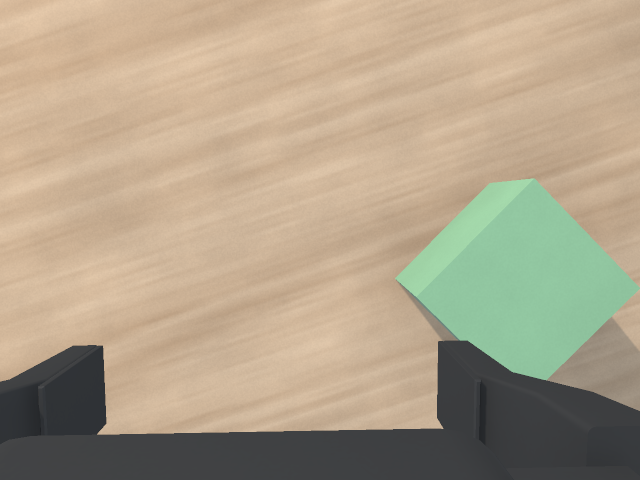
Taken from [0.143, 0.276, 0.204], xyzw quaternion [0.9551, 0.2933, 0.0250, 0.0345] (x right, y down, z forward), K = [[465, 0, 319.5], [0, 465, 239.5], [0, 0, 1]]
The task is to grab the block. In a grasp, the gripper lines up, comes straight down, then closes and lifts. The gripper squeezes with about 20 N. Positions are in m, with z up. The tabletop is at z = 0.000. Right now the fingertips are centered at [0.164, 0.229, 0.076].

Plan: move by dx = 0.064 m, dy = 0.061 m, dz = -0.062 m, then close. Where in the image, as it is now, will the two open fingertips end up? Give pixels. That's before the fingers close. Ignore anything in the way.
[382, 289] and [602, 286]

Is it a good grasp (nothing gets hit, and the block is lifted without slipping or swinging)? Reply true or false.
true
